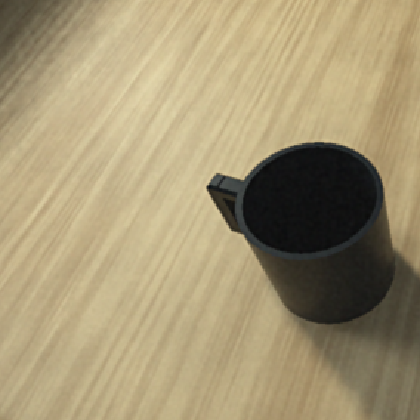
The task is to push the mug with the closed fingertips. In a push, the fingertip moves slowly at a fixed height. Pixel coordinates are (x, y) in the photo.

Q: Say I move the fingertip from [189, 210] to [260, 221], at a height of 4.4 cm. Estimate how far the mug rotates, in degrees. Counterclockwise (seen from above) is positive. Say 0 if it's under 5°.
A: 0
